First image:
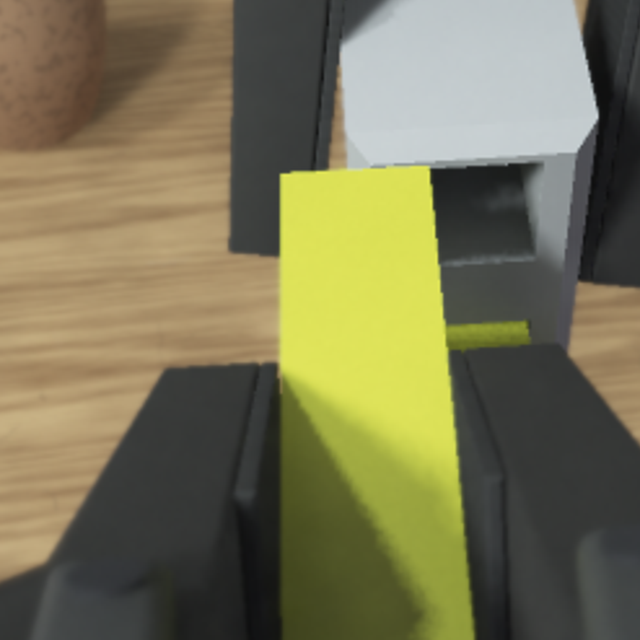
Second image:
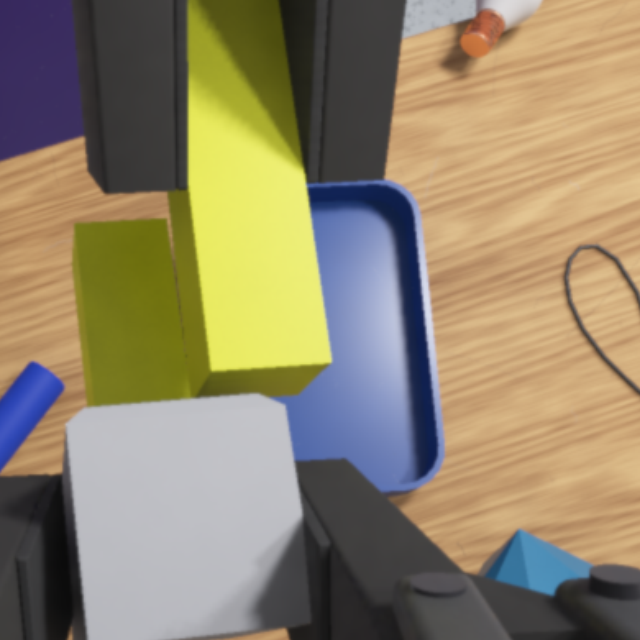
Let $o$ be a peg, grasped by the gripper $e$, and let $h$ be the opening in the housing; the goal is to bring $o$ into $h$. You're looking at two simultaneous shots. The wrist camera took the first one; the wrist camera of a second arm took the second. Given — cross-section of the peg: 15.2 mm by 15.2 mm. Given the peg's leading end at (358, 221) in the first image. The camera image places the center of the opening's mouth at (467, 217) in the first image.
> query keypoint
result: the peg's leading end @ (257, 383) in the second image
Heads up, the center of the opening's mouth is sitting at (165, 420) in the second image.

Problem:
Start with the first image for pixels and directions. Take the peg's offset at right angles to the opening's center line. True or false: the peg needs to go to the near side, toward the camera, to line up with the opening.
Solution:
False
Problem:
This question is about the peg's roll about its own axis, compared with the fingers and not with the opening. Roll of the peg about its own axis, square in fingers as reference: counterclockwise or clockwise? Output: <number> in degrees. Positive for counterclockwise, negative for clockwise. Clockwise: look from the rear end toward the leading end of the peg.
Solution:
0
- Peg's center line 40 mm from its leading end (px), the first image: (373, 541)
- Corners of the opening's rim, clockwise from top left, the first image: (394, 171), (544, 161), (535, 260), (396, 269)
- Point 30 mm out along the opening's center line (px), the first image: (496, 443)
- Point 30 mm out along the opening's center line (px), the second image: (139, 214)
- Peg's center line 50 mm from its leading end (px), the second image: (213, 44)
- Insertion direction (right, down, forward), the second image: [0.12, 0.97, -0.22]
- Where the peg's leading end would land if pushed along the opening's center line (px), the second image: (260, 404)
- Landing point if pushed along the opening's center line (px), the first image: (356, 201)
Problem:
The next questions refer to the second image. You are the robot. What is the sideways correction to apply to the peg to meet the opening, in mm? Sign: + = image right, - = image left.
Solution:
-12.6 mm
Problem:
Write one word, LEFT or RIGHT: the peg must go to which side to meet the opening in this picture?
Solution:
LEFT
